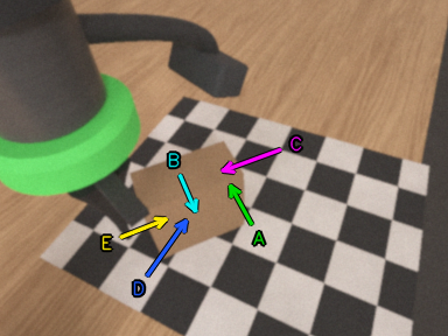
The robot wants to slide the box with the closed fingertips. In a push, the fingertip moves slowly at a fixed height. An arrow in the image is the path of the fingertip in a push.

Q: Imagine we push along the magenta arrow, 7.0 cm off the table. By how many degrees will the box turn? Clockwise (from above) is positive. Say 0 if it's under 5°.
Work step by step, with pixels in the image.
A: The push goes from [279, 149] to [223, 170].
In the image, it goes mostly left.
The center of mass is at [192, 201]. Projected to the push's height, it's at [188, 183].
The push's line passes through the center of mass.
Pushing left, through the center of mass, slides it with almost no turn.
Answer: 0
